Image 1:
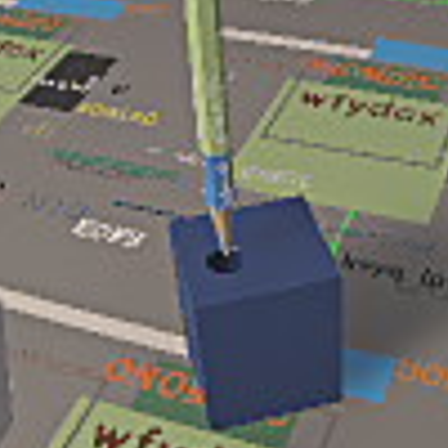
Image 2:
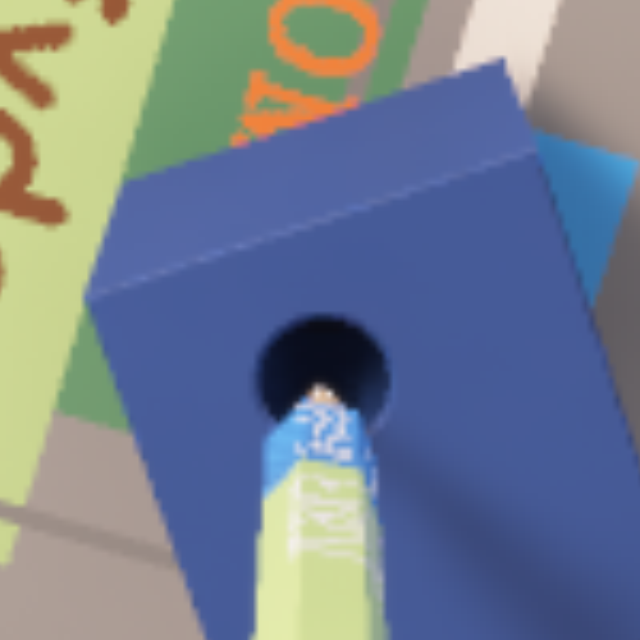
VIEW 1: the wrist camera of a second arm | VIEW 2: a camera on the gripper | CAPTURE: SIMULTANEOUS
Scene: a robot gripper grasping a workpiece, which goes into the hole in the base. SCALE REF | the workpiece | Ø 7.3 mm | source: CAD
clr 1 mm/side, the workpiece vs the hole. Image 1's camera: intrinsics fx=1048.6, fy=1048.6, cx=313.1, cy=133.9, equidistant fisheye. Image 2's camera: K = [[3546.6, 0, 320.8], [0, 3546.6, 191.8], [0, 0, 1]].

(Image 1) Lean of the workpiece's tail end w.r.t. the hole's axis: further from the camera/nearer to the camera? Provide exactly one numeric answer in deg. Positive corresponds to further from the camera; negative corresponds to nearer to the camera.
0
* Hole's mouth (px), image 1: (226, 260)
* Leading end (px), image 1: (226, 254)
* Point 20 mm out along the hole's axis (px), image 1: (219, 197)
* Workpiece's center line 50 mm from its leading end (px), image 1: (209, 85)
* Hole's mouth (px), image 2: (324, 383)
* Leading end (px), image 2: (321, 392)
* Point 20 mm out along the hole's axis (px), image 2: (325, 450)
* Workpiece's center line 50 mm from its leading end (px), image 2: (321, 590)
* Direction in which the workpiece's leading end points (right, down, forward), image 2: [0.00, -0.17, 0.99]
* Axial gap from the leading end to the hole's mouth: 2.1 mm
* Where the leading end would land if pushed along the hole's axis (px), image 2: (321, 385)
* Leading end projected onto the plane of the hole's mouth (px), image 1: (226, 260)
